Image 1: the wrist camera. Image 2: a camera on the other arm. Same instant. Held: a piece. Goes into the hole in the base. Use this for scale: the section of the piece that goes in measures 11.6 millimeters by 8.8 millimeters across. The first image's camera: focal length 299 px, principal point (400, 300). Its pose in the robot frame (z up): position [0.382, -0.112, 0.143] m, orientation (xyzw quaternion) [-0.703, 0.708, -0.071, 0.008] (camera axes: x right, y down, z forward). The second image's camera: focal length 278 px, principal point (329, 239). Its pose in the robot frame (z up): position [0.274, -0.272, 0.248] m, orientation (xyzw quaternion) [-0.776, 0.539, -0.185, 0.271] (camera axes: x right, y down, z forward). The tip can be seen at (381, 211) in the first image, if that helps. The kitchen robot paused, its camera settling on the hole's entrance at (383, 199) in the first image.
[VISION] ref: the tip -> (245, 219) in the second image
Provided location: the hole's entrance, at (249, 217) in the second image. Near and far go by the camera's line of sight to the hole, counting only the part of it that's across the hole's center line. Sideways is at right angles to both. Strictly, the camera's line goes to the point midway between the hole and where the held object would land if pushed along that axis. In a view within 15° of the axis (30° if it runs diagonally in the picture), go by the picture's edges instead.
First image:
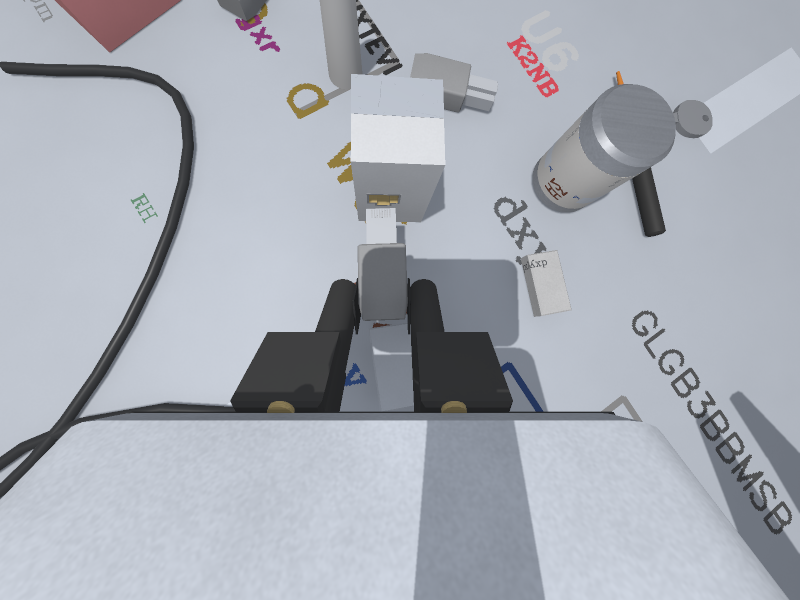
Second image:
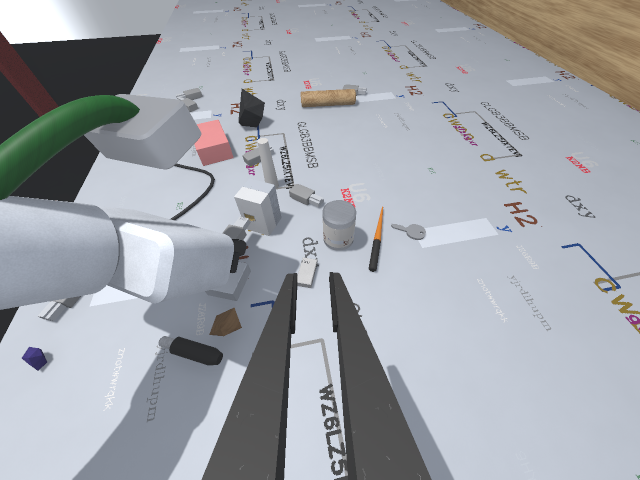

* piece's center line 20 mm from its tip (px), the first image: (382, 260)
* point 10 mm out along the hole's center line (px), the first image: (383, 222)
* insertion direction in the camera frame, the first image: [-0.01, -0.99, 0.11]
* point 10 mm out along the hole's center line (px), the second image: (244, 223)
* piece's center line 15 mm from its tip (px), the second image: (238, 229)
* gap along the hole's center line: 6 mm
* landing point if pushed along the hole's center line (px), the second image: (248, 215)
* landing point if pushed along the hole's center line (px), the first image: (381, 196)
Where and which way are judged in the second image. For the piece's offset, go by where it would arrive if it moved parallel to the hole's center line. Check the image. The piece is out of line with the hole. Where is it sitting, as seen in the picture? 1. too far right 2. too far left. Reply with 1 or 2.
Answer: 2
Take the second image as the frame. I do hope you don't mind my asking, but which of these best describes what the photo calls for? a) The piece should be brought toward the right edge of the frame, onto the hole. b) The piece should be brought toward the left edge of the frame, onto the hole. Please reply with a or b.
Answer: a
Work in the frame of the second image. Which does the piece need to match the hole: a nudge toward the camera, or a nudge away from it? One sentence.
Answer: It needs a nudge away from the camera.
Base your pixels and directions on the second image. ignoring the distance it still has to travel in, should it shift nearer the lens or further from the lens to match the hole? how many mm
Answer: further from the lens, 1 mm
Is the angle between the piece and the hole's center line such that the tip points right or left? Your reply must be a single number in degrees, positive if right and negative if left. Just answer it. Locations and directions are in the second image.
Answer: -1
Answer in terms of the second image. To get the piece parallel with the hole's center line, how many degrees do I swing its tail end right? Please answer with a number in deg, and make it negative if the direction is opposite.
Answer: -1
